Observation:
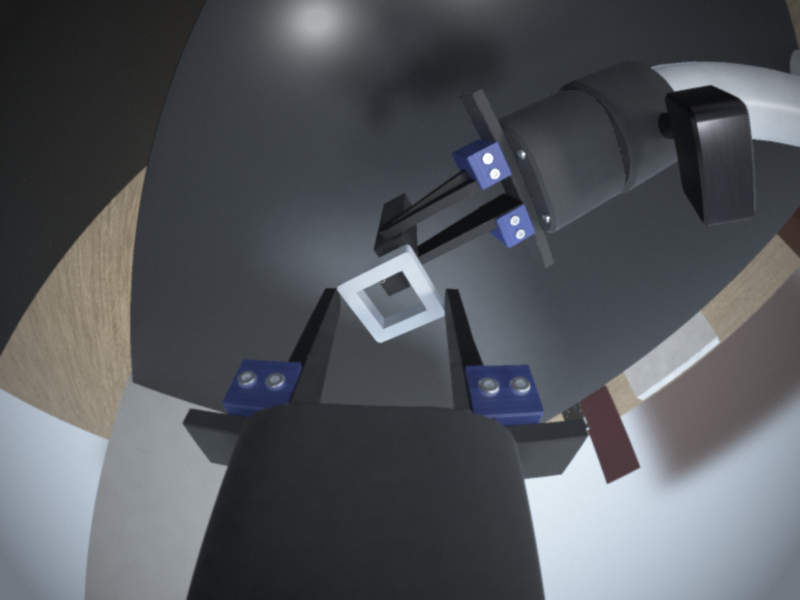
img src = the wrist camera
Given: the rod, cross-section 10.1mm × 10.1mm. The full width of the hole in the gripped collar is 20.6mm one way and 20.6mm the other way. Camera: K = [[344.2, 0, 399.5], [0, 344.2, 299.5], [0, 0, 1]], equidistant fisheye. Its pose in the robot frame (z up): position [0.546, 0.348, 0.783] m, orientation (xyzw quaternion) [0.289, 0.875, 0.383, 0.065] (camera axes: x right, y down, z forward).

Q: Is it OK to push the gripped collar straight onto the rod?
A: Yes. It's lined up and straight, so slide it straight on.
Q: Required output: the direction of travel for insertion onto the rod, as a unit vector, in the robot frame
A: [0.00, 0.24, -0.97]
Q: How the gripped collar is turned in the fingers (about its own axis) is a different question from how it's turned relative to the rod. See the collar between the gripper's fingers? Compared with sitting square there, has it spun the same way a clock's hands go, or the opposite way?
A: It has spun the opposite way to a clock's hands, by 29.1°.
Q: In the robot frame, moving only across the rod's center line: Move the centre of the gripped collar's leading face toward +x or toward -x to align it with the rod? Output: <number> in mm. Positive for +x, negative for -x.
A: -1.5
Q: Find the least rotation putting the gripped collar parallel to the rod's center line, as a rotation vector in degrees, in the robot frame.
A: [0, 0, 0]
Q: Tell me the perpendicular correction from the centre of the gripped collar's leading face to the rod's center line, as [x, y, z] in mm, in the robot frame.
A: [-1.5, -1.8, -0.5]
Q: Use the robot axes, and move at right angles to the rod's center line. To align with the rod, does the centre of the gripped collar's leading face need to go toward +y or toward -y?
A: -y
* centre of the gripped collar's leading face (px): (392, 291)
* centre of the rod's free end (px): (393, 284)
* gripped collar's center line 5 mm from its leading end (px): (392, 298)
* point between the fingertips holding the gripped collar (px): (391, 295)
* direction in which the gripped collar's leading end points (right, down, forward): [0.03, -0.55, 0.83]
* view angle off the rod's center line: 31.3°
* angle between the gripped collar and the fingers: 0.0°
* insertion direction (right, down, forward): [0.03, -0.56, 0.83]
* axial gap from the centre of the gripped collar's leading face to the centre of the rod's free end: 2.0 mm
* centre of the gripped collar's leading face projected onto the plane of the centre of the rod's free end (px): (393, 289)
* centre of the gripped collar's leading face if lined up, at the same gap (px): (393, 286)
